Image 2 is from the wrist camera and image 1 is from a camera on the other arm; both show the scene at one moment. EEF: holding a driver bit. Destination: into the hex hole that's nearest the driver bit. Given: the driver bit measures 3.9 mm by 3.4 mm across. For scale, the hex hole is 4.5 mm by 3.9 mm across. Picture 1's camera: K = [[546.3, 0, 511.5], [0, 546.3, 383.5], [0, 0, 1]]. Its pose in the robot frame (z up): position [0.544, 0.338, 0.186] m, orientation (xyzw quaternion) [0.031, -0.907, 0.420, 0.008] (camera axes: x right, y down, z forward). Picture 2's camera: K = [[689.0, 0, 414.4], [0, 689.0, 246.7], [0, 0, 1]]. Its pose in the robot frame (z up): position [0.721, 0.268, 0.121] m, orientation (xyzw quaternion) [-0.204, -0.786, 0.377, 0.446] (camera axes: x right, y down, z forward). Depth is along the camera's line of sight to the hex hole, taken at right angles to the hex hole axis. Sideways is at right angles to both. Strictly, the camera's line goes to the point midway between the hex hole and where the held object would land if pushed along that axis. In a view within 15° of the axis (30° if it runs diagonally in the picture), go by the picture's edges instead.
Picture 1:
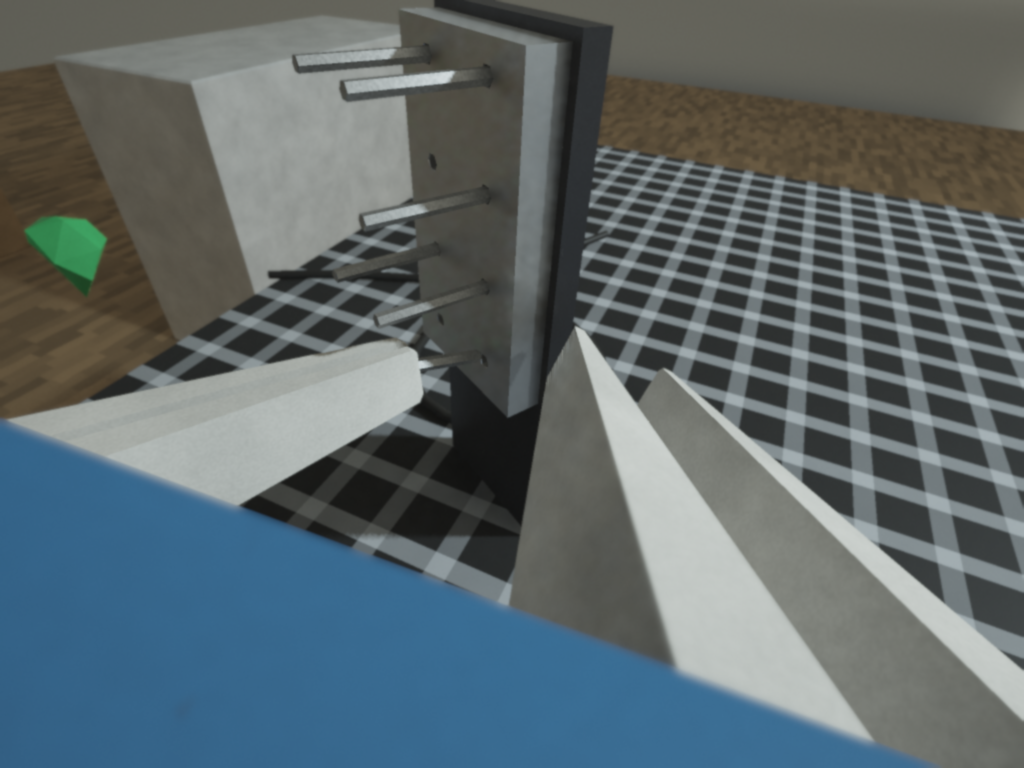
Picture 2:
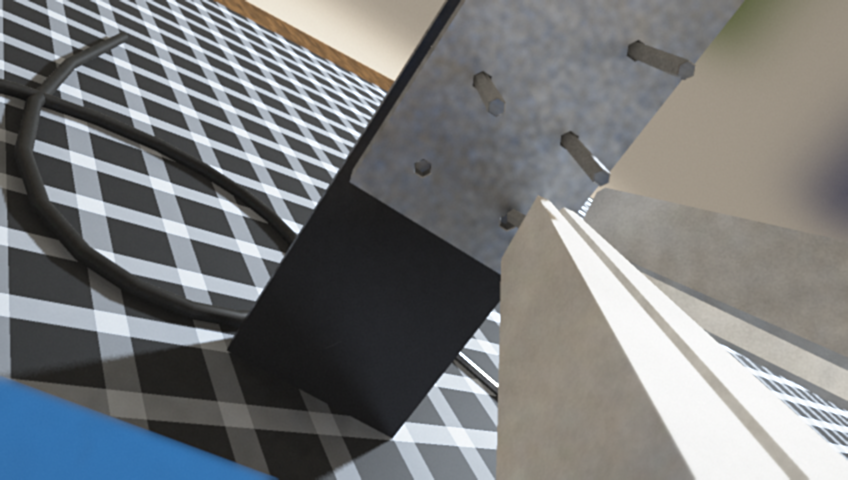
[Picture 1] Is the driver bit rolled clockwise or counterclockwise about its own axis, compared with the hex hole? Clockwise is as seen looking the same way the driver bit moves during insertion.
Counterclockwise
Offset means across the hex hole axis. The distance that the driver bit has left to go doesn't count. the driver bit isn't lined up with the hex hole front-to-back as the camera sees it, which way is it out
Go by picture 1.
forward, toward the camera
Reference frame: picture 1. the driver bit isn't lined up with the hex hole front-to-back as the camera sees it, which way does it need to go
back, away from the camera
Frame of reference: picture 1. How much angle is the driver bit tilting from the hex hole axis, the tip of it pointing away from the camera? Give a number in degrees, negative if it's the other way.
7.9
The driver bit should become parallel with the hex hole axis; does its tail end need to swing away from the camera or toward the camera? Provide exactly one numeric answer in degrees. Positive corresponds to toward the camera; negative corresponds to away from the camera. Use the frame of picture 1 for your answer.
-7.9
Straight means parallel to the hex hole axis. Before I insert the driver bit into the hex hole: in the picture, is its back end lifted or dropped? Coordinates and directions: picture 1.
Lifted
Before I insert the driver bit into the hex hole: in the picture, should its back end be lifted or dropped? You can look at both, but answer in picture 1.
Dropped
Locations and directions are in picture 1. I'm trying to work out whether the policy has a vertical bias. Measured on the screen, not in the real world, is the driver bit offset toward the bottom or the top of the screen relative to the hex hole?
Top
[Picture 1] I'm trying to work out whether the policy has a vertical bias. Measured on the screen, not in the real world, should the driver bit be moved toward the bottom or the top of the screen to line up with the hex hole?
Bottom
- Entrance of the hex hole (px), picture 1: (483, 360)
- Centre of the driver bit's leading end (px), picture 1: (478, 355)
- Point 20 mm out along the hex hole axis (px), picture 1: (425, 383)
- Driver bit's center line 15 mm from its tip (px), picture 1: (435, 362)
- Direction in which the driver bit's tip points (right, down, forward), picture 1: [0.80, -0.16, 0.58]
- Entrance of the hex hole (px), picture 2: (508, 222)
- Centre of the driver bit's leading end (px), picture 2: (513, 216)
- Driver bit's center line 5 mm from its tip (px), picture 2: (518, 219)
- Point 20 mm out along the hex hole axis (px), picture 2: (518, 252)
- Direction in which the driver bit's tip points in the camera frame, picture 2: [-0.10, -0.19, 0.98]
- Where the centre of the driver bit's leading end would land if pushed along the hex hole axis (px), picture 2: (512, 214)
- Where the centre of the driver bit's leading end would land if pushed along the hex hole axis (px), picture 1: (483, 353)
